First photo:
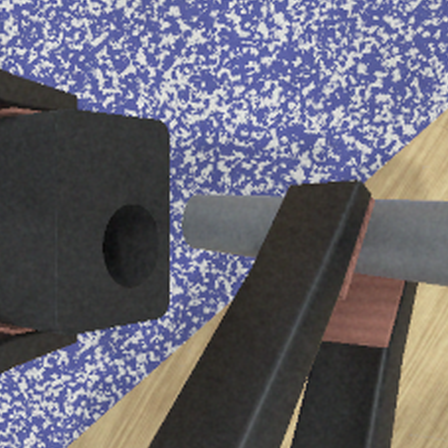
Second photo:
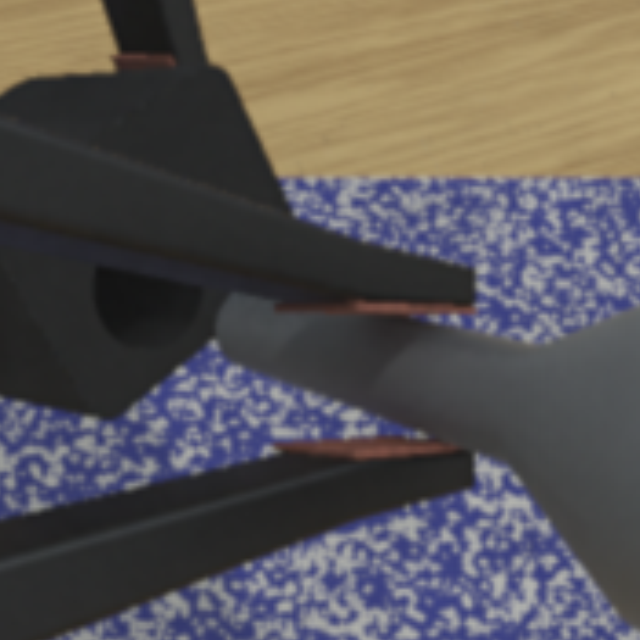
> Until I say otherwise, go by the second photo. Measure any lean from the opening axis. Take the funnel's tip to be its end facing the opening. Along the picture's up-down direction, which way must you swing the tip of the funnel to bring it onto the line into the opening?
Downward
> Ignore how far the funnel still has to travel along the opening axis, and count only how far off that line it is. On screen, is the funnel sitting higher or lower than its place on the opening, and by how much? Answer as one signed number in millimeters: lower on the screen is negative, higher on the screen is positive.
-3.7 mm
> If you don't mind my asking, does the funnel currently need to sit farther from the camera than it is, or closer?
closer
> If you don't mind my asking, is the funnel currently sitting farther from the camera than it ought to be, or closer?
farther
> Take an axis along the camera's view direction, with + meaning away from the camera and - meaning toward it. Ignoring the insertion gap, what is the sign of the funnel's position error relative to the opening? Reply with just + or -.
+
